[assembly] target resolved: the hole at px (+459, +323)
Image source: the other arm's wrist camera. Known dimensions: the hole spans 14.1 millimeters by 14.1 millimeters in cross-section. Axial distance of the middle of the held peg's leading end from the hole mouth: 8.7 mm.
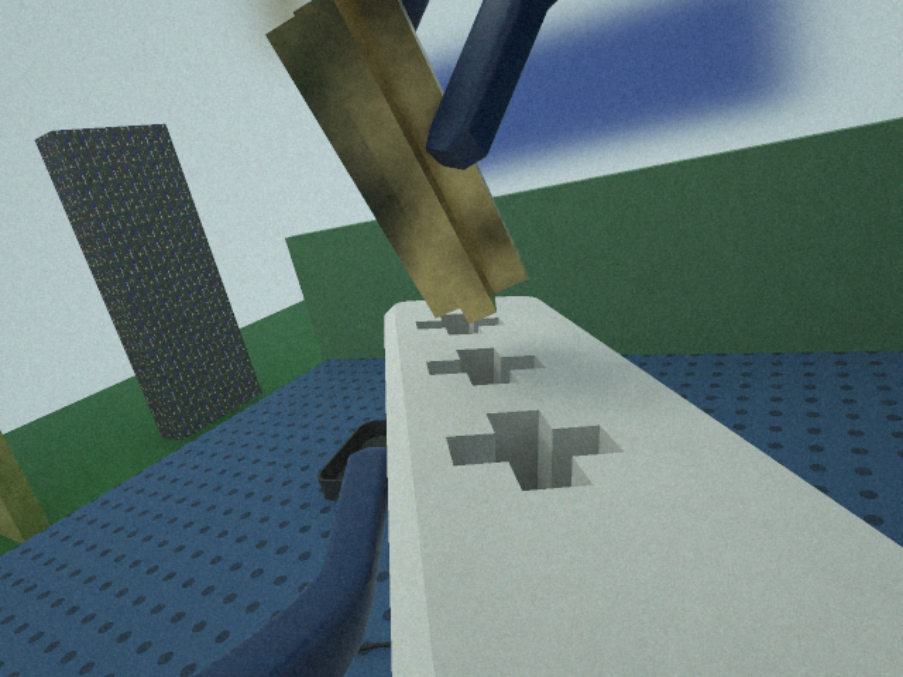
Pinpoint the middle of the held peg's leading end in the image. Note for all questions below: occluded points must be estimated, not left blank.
(480, 292)
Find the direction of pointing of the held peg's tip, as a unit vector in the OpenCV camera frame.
[0.45, 0.75, 0.49]
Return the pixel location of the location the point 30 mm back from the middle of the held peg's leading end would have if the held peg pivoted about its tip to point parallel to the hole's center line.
(477, 23)
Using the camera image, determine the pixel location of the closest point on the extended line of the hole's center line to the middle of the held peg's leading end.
(458, 270)
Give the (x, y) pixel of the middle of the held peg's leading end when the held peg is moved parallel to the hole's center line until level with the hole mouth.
(480, 358)
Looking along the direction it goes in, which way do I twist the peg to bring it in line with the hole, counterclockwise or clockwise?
Twist it 11° counterclockwise.
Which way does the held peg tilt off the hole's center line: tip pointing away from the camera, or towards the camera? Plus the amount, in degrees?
away, 19°
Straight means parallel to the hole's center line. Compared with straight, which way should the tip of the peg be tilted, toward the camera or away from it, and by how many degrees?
Toward the camera, 19°
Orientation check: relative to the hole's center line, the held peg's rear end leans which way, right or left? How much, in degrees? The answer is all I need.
left, 25°
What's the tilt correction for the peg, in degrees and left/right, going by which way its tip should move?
25° left
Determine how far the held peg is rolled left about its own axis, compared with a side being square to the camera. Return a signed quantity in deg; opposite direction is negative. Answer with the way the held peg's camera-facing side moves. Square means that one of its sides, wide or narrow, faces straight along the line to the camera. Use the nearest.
10
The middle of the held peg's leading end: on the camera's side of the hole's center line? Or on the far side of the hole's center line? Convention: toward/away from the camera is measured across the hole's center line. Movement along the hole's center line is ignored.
camera's side
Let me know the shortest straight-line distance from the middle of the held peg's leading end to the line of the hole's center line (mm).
19.6 mm
